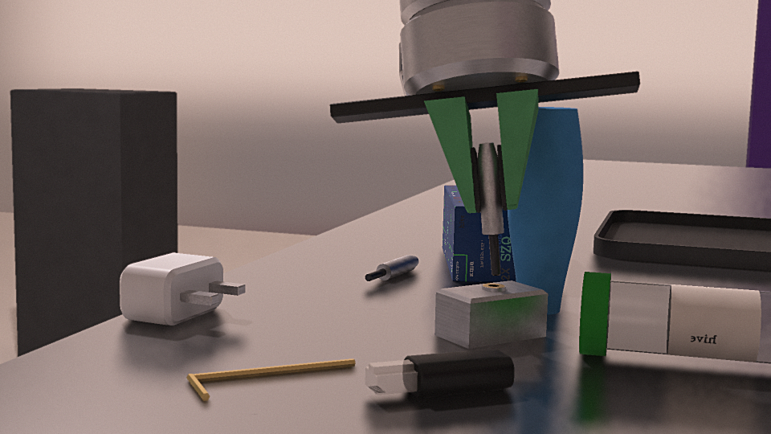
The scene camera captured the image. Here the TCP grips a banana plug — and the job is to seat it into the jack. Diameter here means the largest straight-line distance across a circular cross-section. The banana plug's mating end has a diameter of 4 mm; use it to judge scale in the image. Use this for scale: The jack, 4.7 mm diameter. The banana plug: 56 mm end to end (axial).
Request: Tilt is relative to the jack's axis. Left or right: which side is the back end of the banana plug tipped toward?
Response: Left
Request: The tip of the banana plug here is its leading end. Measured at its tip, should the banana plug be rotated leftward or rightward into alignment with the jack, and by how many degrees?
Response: Leftward, 7°
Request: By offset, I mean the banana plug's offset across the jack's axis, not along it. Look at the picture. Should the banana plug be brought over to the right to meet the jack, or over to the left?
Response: left
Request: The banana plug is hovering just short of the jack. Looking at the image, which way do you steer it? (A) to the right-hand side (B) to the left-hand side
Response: B
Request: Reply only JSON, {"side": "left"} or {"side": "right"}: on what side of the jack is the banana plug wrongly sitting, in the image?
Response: {"side": "right"}
